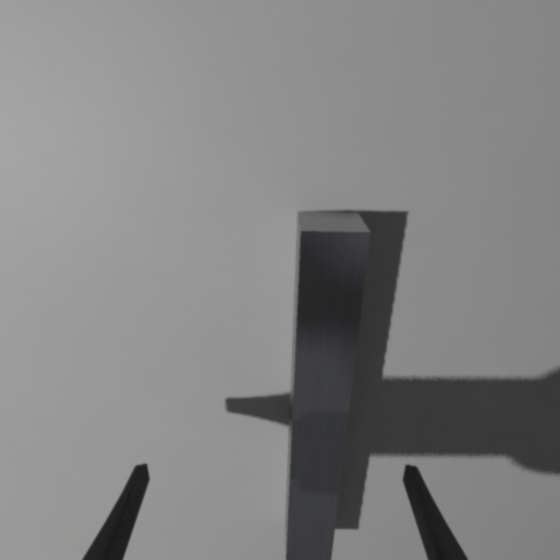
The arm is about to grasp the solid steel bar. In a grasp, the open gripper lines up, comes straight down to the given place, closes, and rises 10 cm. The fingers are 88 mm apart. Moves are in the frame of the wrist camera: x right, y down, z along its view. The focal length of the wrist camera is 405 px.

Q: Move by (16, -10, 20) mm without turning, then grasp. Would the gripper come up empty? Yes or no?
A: No

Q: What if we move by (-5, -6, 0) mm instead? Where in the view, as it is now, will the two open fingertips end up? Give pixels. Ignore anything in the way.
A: (134, 452) and (389, 453)

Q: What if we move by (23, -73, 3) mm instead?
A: (218, 259) and (467, 261)

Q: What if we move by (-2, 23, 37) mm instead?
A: (171, 484) and (372, 484)

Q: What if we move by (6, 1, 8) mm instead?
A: (171, 462) and (412, 462)
